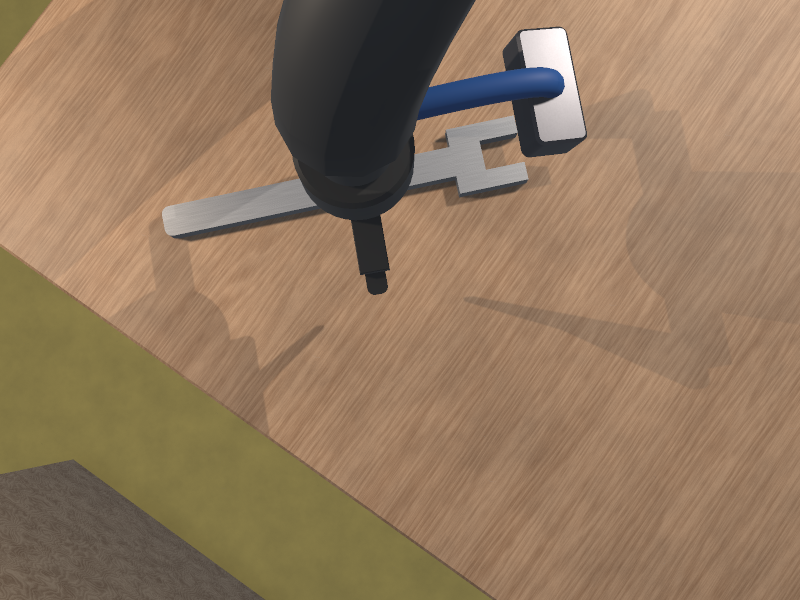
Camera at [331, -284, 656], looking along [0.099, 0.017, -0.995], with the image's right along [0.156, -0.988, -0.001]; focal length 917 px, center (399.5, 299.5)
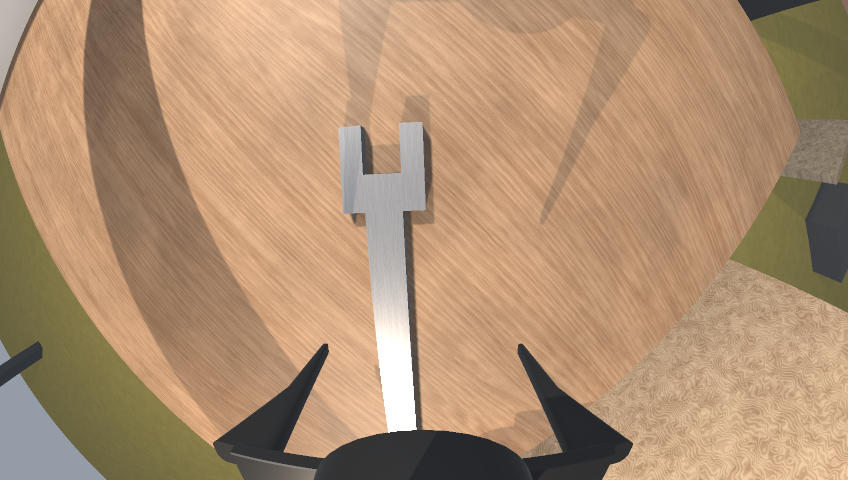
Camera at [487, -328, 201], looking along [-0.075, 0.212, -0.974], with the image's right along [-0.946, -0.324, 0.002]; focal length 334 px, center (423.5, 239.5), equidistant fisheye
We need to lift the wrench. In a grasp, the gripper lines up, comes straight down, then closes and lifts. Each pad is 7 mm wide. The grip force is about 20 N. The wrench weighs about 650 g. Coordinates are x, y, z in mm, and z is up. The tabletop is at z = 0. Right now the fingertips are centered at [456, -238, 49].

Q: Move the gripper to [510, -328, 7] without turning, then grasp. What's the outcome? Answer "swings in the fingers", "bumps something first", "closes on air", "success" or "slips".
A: swings in the fingers

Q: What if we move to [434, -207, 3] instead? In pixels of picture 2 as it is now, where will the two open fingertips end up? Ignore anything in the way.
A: [365, 358] and [509, 357]

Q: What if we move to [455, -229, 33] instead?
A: [333, 345] and [505, 346]
